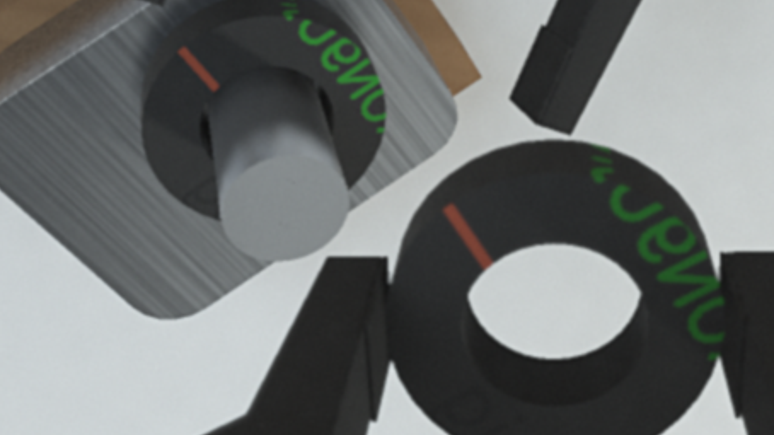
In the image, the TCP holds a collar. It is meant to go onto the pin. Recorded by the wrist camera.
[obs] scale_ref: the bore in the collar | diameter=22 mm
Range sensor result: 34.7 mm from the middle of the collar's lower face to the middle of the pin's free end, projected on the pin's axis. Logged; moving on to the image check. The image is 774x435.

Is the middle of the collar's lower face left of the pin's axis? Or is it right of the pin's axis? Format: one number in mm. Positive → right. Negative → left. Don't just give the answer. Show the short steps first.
Leading end at (554, 283), pin at (286, 209)
Gap along the axis ≈ 34.7 mm
Pushed straight on, it lands at (479, 145)
Its miss has a component of 203.3 px right
Scale that way ≈ 6.77 px/mm
Offset = 203.3 / 6.77 = 30.0 mm
=> 30.0

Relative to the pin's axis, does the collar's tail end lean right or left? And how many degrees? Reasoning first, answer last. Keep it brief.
Leading end at (554, 283)
10 mm back along its center line: (554, 328)
If it were straight, that would be at (581, 335)
The difference has a component of 23.6 px left
At about 8.48 px/mm, that's 23.6 / 8.48 = 2.8 mm
Its tail end leans asin(2.8 / 10) = 16° that way, so its leading end points right
=> left, 16°

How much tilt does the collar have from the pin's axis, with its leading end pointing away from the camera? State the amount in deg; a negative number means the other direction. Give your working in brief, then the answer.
If it were straight, the collar would be seen about 43° from end-on
It's seen about 31° from end-on
Its tail end leans 43 - 31 = 12° closer to the camera, so its leading end points farther from the camera
=> 12

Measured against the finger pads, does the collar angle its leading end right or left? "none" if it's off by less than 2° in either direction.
none

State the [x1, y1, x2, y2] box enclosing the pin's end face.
[221, 155, 349, 261]

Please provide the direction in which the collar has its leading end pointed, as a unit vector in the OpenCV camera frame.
[0.00, -0.32, 0.95]
